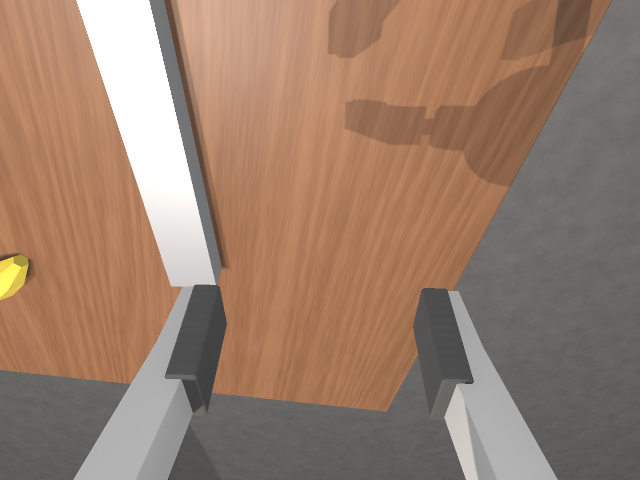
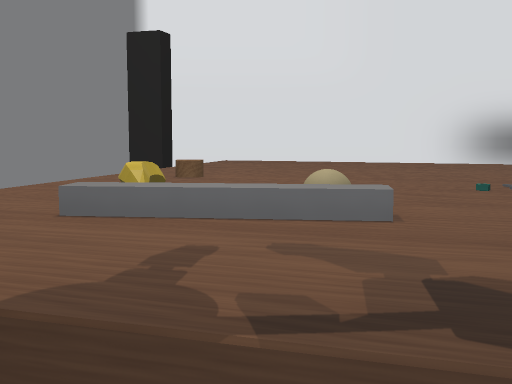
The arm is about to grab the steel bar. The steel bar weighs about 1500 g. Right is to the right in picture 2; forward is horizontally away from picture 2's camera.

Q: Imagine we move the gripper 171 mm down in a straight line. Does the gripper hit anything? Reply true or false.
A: true
